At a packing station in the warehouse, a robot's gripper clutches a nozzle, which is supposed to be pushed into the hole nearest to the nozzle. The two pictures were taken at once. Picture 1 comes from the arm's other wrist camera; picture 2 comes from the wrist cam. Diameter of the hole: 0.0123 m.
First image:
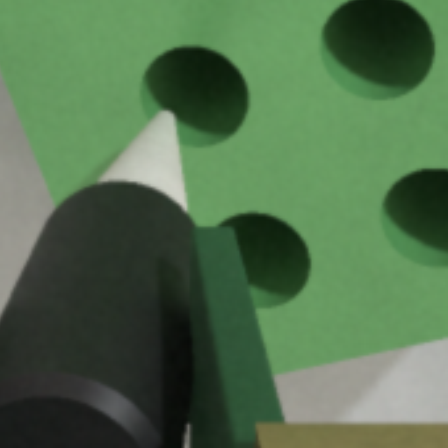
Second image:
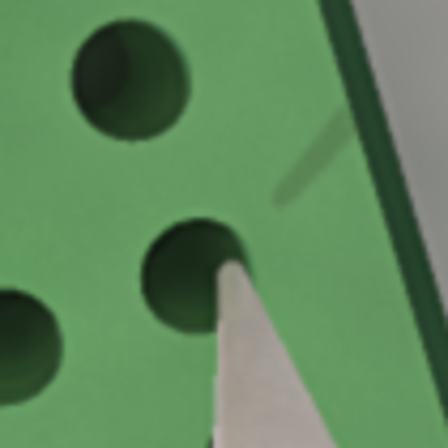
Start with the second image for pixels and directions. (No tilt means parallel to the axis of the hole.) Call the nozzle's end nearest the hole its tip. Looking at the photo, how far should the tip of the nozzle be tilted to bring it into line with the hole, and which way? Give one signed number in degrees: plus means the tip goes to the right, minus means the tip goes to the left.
-6°

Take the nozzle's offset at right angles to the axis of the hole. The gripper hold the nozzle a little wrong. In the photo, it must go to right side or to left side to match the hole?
Left side

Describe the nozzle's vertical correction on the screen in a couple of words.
Move it down

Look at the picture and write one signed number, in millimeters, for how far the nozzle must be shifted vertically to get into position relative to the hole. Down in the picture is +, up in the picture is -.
+1 mm

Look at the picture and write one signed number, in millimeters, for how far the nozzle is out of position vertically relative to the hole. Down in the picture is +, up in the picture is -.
-1 mm

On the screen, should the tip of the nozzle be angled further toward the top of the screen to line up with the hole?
No

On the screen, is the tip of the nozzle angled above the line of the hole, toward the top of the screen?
Yes

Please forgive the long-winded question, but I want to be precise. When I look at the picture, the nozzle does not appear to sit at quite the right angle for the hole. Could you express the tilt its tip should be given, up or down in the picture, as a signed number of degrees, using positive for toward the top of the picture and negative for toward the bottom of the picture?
-12°
